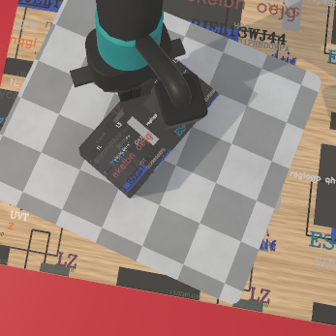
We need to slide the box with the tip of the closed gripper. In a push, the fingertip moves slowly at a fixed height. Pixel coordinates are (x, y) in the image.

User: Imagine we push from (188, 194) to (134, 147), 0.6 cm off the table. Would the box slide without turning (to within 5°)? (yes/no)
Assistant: no
